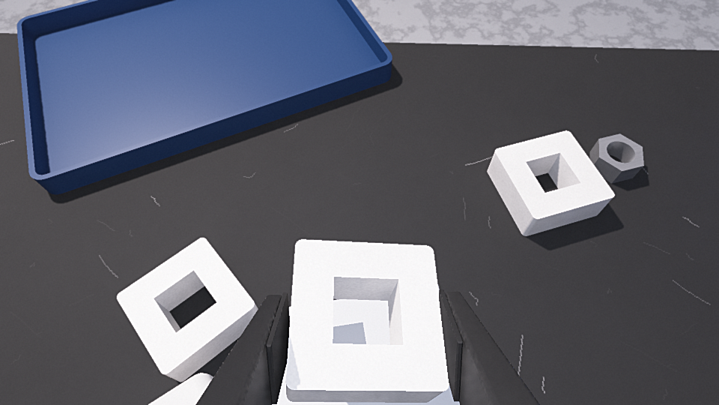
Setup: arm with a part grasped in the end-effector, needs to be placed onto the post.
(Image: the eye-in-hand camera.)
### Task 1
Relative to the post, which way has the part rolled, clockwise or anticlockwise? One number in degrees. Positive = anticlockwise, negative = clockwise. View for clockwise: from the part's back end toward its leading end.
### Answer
-7.9
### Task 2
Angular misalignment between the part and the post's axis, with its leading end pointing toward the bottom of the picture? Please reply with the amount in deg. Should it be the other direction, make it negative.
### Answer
1.9
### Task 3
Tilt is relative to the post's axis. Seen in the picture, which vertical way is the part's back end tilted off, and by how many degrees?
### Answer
Up, 1.9°
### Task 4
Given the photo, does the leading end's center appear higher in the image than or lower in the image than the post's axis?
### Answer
higher
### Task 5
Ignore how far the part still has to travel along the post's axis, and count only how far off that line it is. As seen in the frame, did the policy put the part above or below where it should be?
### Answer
Above
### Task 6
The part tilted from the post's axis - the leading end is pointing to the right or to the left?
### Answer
left
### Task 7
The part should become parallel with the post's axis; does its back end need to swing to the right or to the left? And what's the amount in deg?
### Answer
left, 8.3 degrees
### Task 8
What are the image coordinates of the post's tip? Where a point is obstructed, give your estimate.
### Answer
x=345, y=345
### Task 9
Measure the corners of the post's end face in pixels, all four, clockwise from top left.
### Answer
x=322, y=328, x=362, y=321, x=369, y=364, x=326, y=371
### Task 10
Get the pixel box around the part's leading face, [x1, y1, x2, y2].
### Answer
[285, 264, 432, 403]
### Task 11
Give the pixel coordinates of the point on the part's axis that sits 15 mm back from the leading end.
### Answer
x=367, y=310
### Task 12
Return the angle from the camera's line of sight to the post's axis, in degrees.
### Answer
13.8 degrees
